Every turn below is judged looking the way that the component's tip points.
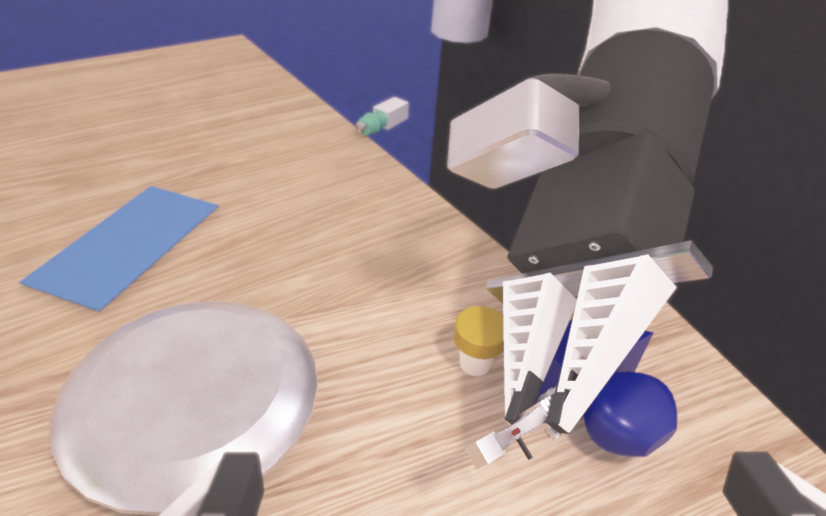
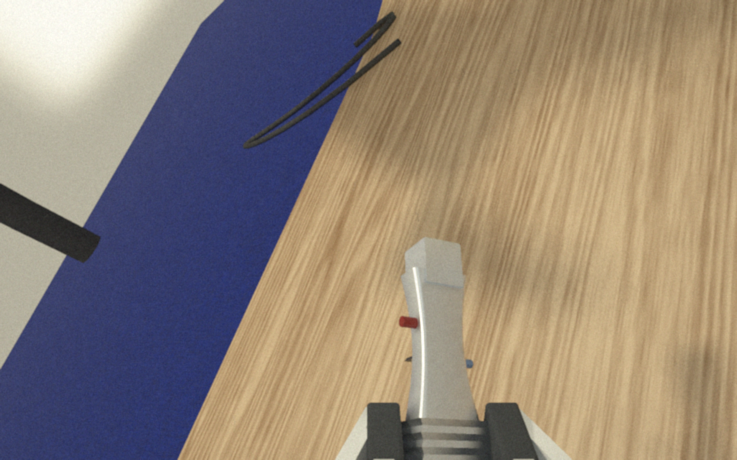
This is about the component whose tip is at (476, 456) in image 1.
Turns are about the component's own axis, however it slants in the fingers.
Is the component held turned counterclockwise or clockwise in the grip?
Clockwise
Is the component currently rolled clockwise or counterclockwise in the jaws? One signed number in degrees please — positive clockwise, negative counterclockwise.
24
